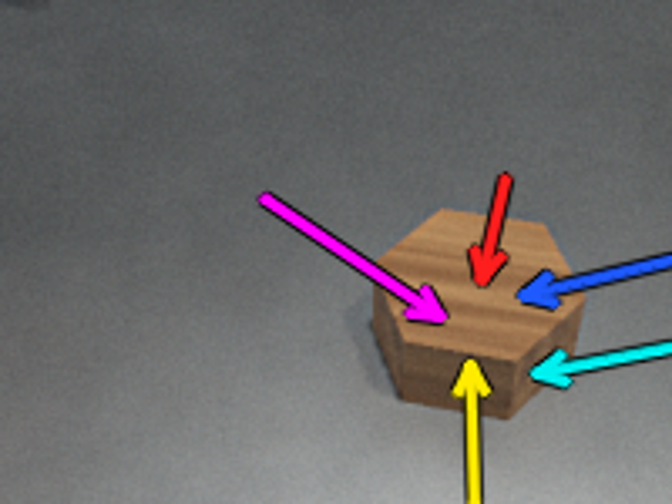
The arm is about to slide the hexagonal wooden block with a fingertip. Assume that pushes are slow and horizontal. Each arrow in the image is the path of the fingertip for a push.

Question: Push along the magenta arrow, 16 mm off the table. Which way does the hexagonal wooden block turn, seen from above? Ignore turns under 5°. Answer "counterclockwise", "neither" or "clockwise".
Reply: counterclockwise

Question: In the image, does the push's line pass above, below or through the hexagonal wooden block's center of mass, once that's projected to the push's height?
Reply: Below it

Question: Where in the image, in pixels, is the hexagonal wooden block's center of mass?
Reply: (474, 312)

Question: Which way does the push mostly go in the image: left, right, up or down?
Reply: right

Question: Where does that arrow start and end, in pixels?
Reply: From (265, 198) to (439, 316)
